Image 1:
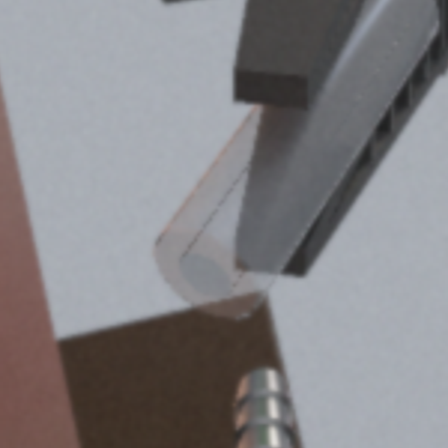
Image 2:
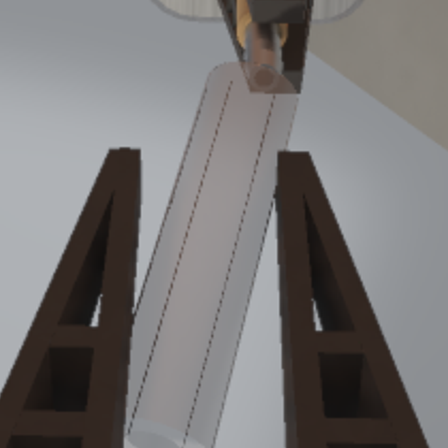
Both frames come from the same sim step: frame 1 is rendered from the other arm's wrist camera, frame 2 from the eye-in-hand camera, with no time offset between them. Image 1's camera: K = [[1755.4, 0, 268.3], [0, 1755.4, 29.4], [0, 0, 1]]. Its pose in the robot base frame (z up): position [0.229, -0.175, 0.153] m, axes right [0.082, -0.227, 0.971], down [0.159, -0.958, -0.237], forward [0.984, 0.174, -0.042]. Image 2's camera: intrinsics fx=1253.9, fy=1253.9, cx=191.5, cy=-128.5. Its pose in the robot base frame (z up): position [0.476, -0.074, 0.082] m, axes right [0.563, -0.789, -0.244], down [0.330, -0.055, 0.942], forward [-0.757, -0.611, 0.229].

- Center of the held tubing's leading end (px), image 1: [205, 275]
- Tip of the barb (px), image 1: [263, 387]
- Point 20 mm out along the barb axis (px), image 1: [260, 246]
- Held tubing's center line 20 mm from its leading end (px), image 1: [305, 130]
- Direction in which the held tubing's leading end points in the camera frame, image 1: [-0.45, 0.59, -0.67]
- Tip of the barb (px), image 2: [264, 77]
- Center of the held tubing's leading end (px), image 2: [252, 89]
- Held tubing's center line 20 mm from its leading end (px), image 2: [208, 247]
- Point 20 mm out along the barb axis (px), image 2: [267, 159]
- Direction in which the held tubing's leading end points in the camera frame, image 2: [0.25, -0.68, 0.68]
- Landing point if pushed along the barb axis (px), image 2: [251, 41]
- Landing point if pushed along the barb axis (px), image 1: [202, 371]
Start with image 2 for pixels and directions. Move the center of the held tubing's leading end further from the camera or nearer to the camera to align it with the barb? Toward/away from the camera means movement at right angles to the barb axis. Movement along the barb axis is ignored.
Further
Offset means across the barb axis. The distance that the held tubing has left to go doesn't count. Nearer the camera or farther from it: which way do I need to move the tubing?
Farther from it.
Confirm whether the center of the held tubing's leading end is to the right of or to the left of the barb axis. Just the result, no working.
Left
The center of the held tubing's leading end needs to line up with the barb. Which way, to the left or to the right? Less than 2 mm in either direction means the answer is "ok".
ok
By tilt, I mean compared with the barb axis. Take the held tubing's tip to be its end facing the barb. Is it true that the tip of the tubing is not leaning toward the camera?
No
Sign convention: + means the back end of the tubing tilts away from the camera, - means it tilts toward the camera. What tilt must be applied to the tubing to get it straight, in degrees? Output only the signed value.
-28
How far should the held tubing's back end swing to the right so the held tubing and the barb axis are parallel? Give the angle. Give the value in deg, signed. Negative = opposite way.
+14
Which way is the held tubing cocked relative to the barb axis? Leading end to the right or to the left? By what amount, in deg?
Right, 14 degrees
